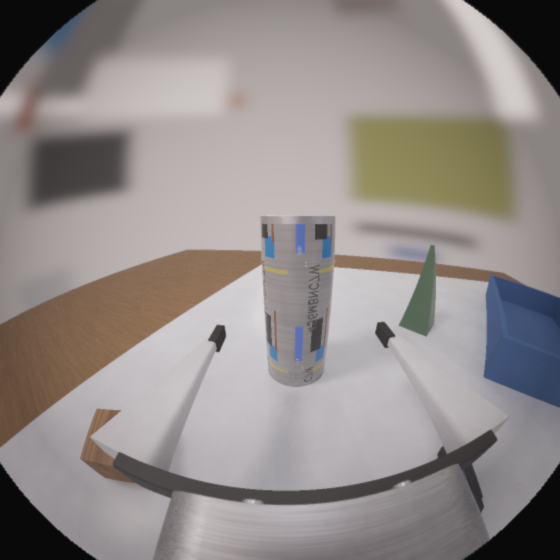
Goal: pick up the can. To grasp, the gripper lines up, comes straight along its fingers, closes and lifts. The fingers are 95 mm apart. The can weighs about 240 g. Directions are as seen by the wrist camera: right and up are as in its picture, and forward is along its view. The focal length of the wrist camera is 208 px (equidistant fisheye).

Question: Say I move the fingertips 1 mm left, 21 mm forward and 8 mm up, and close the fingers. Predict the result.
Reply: It slips out as the fingers close.
